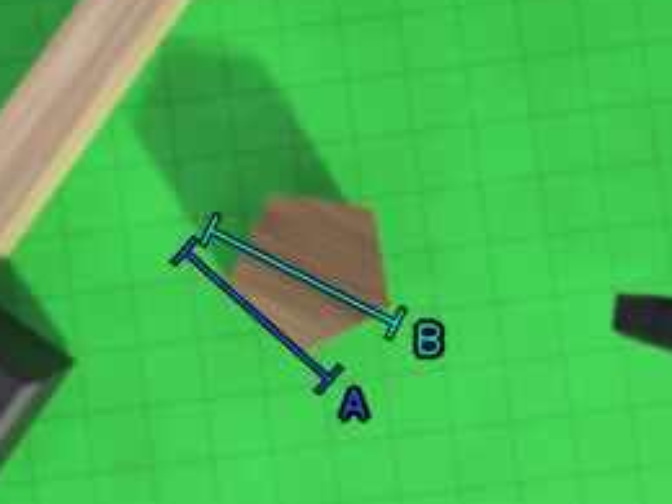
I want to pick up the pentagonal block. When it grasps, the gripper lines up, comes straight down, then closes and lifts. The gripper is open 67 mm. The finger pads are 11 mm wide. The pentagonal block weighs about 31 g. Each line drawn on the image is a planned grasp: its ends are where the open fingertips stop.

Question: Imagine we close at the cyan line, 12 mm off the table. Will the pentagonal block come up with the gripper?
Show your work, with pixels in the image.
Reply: Open fingertips: (210, 230) and (395, 323)
Way in: clear.
The fingers overlap it by 21 mm from their tips.
Width at the pads: 45 mm
Once gripped, the pads press on it head-on.
Weight: about 31 g
Center of mass: (307, 269), 4 mm horizontally from the middle of where it's gripped
The pads can hold that.
Answer: Yes.
